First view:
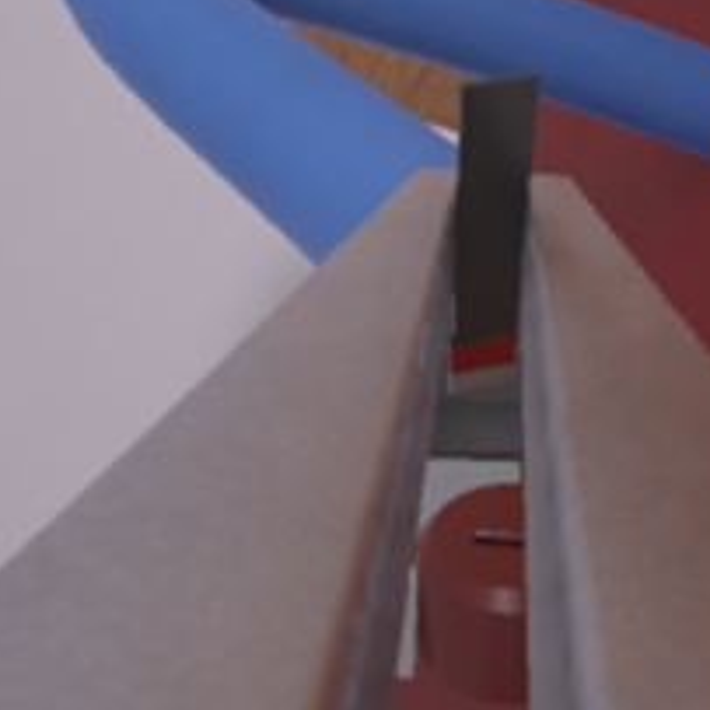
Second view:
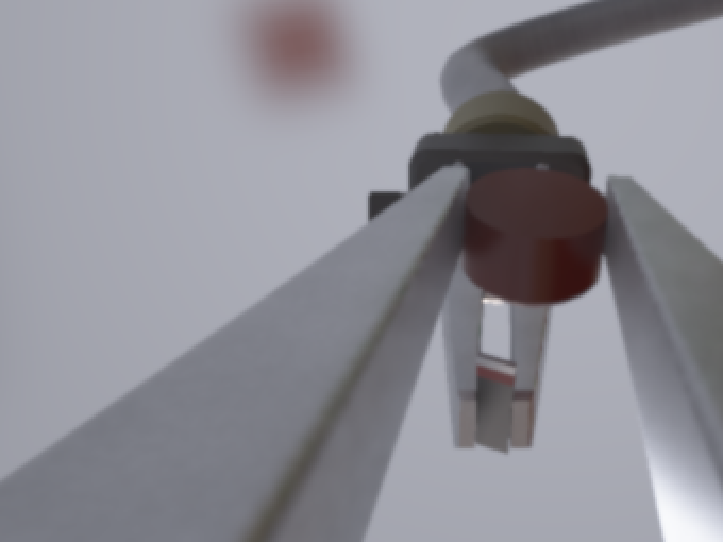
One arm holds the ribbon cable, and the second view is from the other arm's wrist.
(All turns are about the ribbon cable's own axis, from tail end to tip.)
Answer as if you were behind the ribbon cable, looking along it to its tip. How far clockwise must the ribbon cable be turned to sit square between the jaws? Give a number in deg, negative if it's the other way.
17
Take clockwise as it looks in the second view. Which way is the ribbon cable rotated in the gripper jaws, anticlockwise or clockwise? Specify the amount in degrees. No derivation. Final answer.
17 degrees clockwise
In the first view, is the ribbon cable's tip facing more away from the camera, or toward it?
away
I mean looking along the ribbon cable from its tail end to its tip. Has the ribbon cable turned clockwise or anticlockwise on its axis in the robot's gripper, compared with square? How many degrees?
17 degrees anticlockwise
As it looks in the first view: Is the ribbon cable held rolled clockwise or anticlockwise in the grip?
anticlockwise
